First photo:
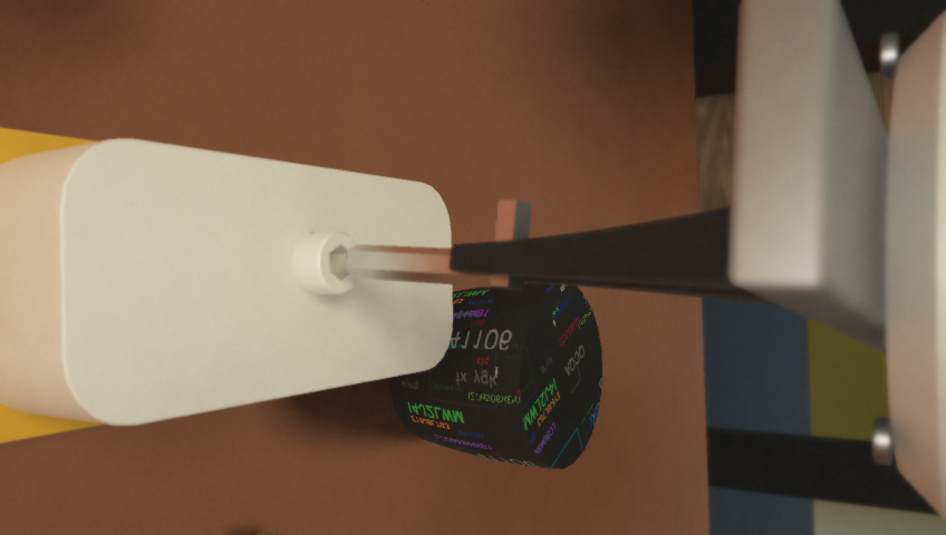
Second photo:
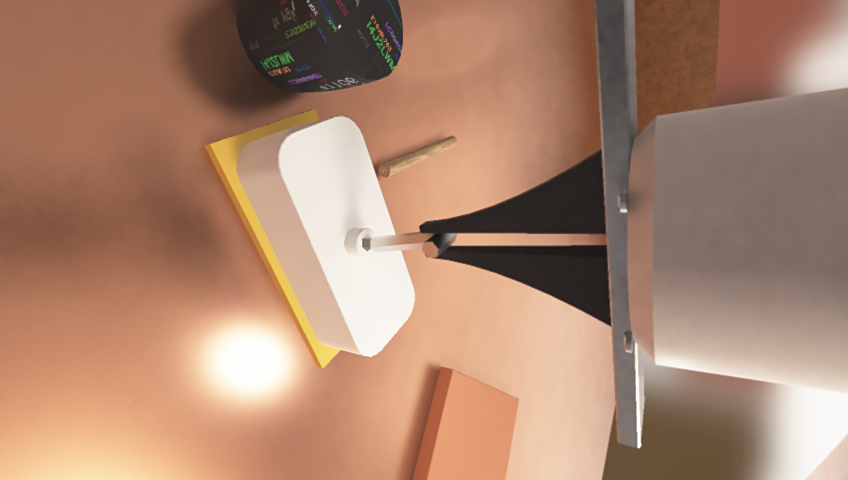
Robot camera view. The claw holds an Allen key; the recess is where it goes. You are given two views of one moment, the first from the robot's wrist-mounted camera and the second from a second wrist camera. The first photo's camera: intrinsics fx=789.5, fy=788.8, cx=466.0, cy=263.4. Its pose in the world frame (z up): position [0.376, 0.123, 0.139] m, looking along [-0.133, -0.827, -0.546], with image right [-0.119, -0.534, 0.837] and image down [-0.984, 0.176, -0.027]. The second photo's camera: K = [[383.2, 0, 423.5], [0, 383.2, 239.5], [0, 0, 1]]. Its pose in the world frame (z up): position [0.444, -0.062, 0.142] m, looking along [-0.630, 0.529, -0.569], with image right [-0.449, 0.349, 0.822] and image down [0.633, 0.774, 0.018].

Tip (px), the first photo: (353, 261)
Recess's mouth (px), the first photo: (341, 262)
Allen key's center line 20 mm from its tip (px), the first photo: (445, 266)
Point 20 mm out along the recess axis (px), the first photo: (425, 259)
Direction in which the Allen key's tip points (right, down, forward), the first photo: [-0.87, -0.05, 0.48]
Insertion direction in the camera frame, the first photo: [-0.84, 0.03, 0.55]
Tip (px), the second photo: (374, 244)
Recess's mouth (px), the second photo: (367, 242)
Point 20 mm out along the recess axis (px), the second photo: (407, 244)
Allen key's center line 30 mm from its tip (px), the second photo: (439, 238)
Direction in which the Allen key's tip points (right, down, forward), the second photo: [-0.83, 0.08, 0.54]
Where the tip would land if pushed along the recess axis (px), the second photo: (367, 244)
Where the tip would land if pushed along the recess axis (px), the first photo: (338, 261)

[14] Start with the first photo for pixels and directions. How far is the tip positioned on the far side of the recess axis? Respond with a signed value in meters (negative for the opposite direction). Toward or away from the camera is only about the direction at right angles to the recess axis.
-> -0.0006

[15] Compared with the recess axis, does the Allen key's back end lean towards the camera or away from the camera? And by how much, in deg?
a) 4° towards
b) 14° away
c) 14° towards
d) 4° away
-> d

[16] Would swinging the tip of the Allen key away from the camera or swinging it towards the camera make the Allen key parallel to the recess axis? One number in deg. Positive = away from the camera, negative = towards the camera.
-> +4

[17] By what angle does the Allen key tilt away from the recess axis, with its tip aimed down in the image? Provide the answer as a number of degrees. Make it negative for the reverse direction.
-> -4

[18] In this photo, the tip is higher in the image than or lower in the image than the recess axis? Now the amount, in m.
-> Higher, 0.0002 m

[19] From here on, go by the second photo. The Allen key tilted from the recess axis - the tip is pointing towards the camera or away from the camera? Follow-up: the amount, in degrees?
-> Towards, 1°

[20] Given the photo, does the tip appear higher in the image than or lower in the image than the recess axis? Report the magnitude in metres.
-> Lower, 0.0006 m
